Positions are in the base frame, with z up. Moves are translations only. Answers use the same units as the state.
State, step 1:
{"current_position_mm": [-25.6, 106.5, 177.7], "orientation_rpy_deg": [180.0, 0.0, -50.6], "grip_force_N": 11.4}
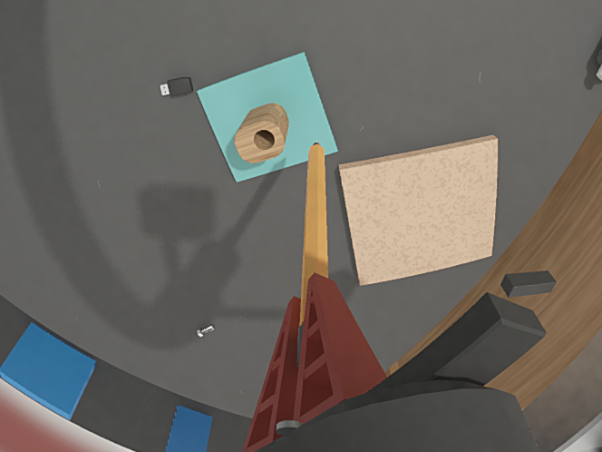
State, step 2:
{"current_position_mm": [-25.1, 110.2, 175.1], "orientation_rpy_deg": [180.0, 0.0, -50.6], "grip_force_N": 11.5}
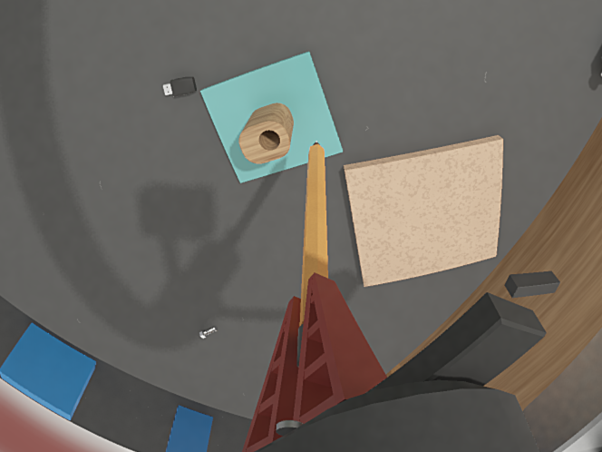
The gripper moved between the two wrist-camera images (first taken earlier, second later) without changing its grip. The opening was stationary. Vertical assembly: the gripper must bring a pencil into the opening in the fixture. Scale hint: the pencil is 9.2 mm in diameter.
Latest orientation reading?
[180.0, 0.0, -50.6]

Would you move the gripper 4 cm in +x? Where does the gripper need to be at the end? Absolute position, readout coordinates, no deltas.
[14.9, 110.2, 175.1]
